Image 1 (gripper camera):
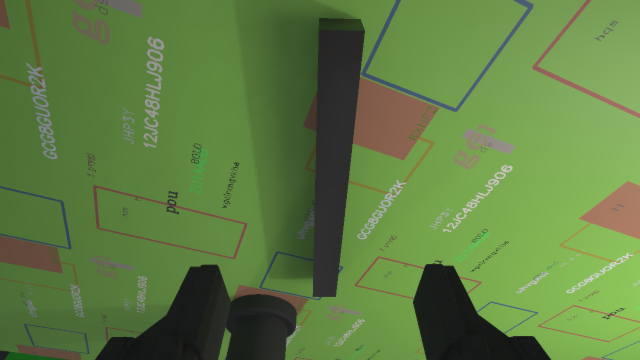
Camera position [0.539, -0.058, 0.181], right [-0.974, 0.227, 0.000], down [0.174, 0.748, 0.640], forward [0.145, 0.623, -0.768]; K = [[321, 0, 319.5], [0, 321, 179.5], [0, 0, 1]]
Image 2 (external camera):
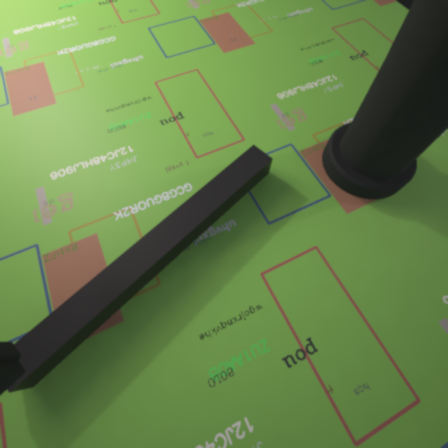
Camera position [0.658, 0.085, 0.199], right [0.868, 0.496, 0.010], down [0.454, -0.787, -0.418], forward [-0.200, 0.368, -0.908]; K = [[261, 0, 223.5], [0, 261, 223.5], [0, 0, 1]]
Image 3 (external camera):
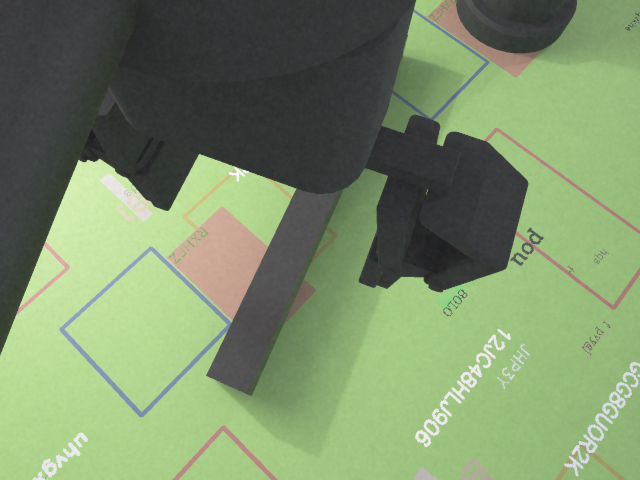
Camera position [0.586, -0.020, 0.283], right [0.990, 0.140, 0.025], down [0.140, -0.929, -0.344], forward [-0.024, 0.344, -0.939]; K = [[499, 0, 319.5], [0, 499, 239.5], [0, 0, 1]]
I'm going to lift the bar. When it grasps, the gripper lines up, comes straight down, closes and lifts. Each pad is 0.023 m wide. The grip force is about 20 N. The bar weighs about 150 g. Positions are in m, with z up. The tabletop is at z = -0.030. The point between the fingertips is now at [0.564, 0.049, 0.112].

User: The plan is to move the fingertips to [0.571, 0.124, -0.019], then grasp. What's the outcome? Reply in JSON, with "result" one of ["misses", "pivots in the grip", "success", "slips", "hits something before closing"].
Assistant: {"result": "success"}

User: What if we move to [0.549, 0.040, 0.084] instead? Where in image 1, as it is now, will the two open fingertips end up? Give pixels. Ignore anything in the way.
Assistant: [263, 209] and [437, 208]

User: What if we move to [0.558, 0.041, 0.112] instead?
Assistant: [229, 270] and [431, 269]
